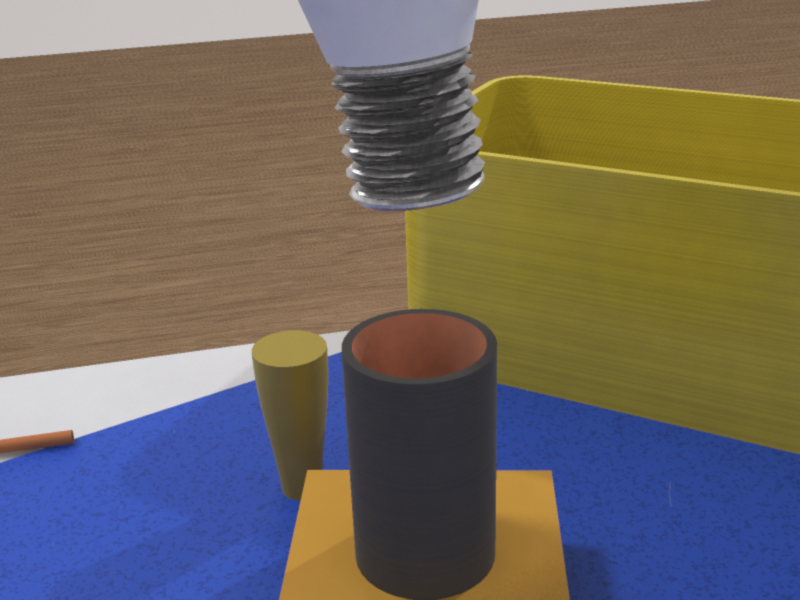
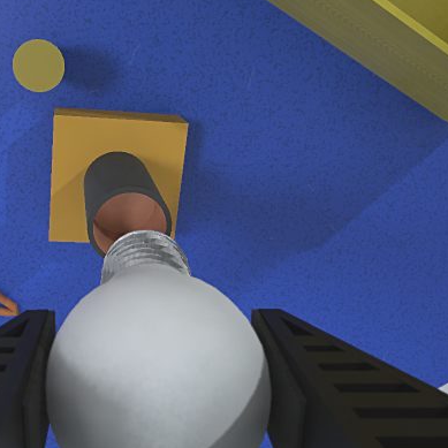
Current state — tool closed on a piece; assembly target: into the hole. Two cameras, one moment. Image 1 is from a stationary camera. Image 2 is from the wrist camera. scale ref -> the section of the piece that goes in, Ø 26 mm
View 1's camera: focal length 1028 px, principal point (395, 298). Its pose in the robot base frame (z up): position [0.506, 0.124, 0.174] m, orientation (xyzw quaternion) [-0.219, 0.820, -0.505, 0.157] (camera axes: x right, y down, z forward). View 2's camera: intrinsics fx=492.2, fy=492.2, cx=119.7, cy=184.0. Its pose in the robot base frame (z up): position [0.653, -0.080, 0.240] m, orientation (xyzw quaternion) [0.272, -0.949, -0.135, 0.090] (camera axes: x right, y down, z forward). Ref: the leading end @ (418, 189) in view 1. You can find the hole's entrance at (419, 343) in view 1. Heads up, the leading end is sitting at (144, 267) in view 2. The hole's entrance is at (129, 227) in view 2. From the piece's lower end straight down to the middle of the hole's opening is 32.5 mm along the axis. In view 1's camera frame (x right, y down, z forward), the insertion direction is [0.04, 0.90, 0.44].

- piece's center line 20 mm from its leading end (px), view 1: (403, 83)

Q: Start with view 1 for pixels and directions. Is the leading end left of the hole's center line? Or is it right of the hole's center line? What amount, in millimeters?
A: 0.7 mm right
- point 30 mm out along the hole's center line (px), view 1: (414, 203)
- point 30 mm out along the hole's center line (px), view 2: (141, 265)
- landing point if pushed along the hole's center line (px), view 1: (422, 342)
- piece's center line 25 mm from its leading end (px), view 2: (148, 308)
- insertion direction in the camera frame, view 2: [-0.10, -0.31, 0.95]

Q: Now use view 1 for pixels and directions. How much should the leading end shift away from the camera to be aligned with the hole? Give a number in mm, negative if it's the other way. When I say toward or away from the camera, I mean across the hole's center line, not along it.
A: -0.6

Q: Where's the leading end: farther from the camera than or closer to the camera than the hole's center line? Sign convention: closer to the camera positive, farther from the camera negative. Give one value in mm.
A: -0.6
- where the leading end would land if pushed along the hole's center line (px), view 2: (131, 226)
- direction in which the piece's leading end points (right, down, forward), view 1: [0.14, 0.91, 0.39]

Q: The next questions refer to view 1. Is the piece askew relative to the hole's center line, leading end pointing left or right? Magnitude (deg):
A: 6° right

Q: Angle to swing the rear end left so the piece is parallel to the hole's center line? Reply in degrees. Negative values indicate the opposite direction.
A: -6

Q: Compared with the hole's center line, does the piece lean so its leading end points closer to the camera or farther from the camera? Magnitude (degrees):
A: 3° closer

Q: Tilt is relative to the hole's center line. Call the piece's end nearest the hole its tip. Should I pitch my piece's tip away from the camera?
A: Yes.

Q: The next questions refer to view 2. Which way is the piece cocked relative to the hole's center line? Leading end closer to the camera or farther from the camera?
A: farther

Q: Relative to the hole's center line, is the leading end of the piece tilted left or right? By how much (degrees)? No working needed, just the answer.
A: 5° right
